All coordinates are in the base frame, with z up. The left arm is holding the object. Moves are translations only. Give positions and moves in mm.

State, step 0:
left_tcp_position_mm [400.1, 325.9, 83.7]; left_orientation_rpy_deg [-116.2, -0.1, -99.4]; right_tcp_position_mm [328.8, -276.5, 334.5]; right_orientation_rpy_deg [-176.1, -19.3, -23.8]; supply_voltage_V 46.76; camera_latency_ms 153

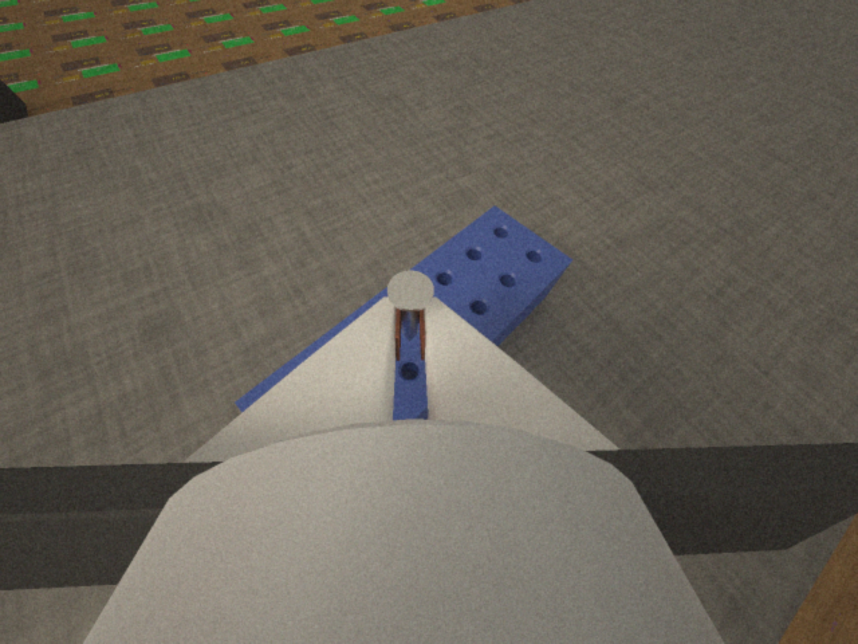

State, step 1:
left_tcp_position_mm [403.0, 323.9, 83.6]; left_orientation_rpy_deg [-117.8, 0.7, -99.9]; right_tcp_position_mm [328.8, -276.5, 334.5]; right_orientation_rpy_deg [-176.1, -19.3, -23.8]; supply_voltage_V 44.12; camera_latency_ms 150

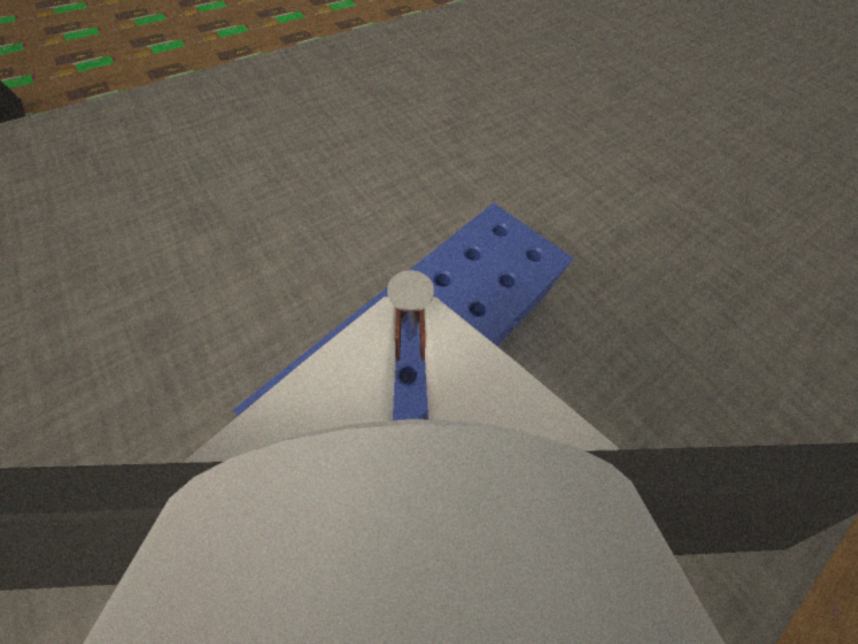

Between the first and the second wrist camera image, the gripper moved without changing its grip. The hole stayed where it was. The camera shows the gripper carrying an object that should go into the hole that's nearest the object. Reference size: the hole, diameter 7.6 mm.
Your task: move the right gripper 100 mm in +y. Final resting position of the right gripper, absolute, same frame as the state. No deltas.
[328.8, -176.5, 334.5]
